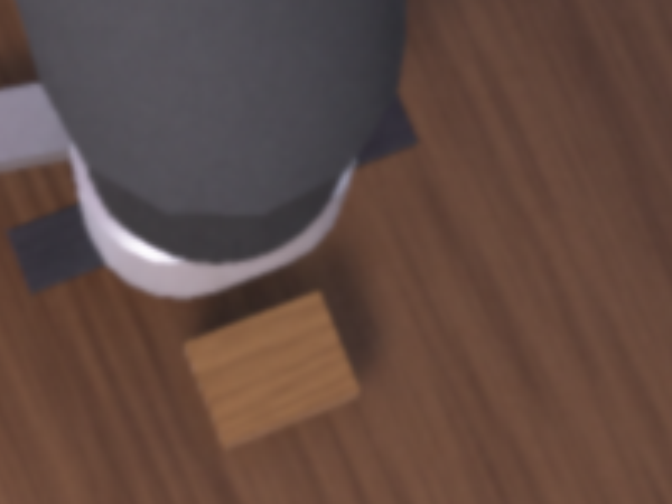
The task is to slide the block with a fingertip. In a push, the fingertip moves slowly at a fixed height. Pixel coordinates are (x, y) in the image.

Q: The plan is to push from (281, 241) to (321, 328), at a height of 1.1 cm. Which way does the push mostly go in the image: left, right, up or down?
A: down

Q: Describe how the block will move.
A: It slides, and turns clockwise by about 35° (seen from above).
